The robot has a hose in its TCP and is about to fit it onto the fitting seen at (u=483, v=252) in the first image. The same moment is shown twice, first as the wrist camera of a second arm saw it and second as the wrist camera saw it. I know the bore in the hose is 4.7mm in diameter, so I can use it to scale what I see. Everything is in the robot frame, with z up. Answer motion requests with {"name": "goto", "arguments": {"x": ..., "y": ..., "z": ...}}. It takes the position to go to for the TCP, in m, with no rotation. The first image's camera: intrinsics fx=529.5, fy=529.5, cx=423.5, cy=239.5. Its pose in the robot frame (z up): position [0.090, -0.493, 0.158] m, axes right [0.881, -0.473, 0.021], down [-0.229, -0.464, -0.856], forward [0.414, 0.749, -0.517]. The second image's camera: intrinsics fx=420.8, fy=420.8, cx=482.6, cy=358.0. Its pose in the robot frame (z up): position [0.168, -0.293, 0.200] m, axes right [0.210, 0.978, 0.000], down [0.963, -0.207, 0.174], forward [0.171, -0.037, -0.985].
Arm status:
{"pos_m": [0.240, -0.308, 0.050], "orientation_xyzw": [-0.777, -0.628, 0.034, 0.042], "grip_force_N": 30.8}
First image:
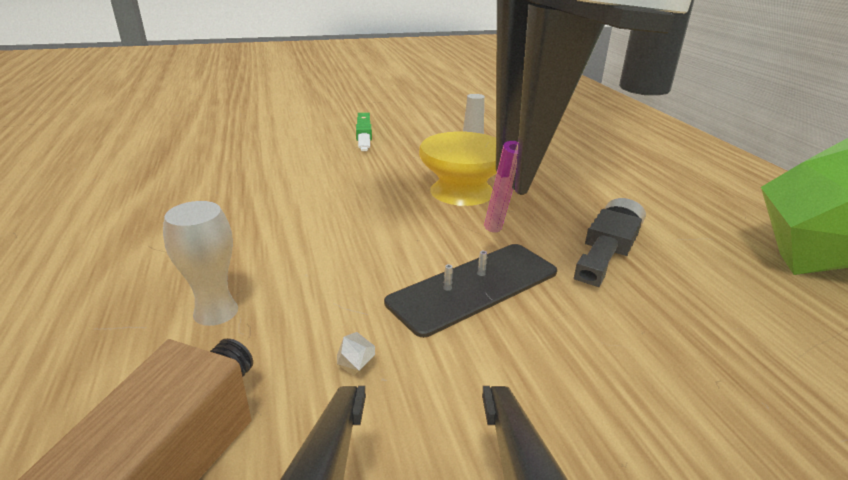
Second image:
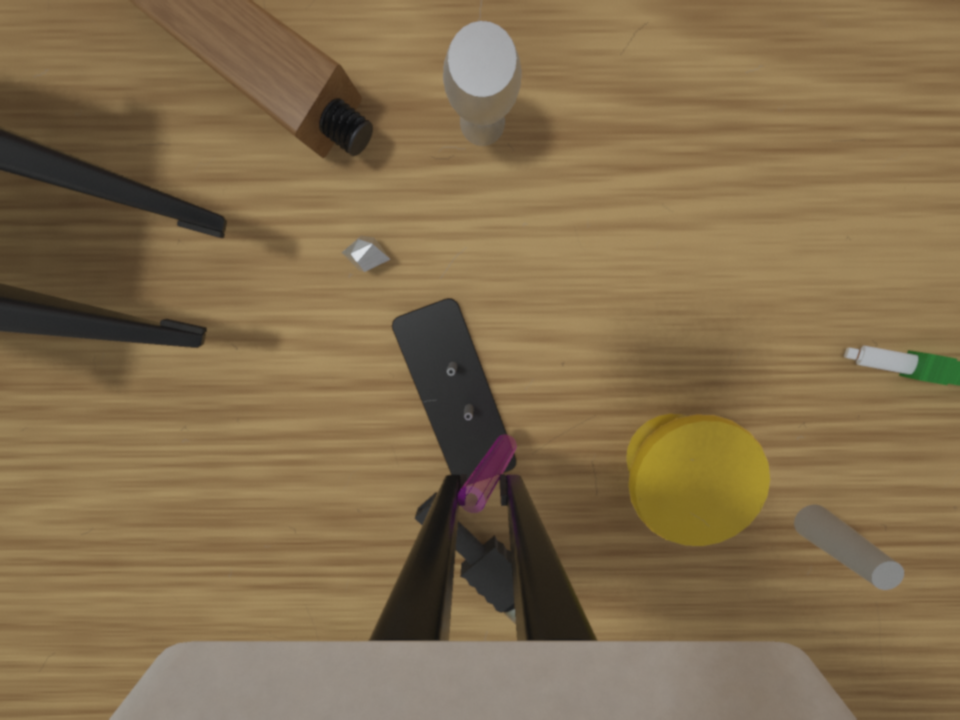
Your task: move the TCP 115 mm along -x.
{"name": "goto", "arguments": {"x": 0.125, "y": -0.308, "z": 0.050}}

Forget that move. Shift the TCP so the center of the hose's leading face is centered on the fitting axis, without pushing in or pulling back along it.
{"name": "goto", "arguments": {"x": 0.225, "y": -0.322, "z": 0.050}}

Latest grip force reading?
30.8 N
